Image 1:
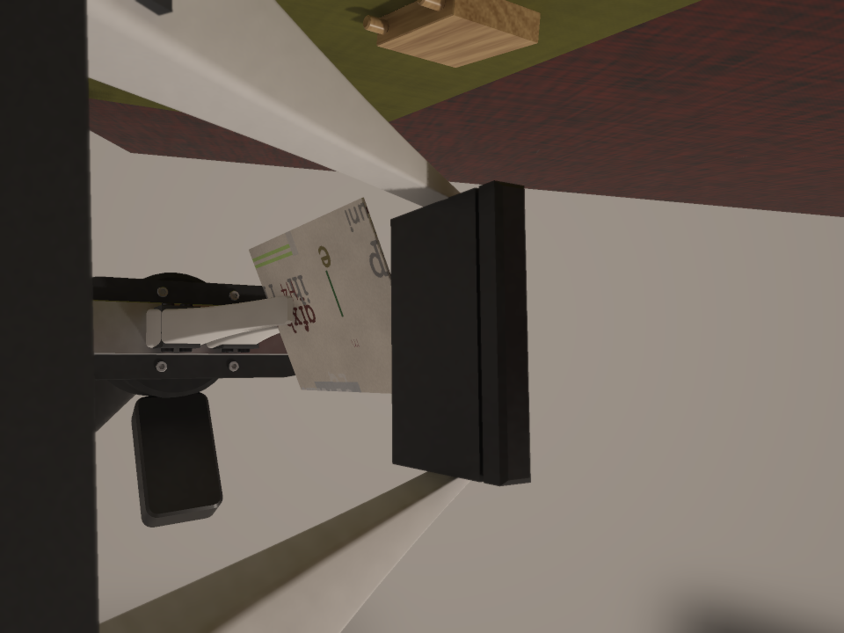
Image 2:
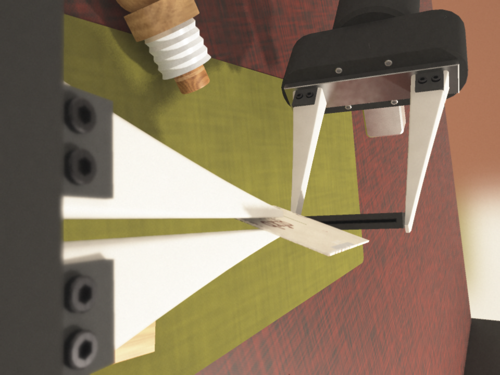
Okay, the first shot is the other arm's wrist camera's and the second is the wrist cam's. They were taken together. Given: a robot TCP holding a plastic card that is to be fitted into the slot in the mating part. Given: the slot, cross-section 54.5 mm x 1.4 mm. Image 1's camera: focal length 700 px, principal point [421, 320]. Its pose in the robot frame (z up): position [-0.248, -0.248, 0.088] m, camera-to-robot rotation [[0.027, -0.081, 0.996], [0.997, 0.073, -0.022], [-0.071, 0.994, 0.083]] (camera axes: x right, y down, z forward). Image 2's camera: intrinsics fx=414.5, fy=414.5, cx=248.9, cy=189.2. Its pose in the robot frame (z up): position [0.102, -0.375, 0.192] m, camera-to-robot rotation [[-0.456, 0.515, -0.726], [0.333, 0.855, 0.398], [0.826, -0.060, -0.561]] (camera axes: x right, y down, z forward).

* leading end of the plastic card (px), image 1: [397, 298]
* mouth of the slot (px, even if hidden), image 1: [405, 340]
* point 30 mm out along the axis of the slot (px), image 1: [351, 344]
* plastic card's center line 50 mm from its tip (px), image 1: [317, 312]
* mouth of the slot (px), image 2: [341, 222]
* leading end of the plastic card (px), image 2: [319, 222]
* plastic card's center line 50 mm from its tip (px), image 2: [289, 224]
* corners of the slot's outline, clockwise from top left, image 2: [294, 222], [393, 219], [393, 222], [294, 225]
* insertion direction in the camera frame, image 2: [0.41, 0.06, 0.91]
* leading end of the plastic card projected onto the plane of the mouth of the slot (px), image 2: [321, 222]
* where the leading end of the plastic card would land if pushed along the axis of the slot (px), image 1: [404, 296]
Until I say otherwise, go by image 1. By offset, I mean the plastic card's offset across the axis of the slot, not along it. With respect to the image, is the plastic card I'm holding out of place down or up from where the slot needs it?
up
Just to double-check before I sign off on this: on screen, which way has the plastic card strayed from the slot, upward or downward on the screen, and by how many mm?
Upward, 11 mm
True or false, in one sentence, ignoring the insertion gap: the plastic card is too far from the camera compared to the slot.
True, it is too far from the camera.
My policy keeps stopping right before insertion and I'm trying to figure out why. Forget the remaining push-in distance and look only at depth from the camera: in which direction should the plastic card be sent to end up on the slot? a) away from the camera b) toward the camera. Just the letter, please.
b
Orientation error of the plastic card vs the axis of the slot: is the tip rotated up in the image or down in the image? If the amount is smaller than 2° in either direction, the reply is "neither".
neither
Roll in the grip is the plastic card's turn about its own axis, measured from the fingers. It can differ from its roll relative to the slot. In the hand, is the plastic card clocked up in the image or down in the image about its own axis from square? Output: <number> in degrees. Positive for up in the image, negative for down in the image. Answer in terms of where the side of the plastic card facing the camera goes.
-21.9
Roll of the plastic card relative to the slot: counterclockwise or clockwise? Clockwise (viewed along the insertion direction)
clockwise
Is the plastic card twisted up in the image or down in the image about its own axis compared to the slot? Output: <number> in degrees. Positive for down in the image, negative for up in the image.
21.9
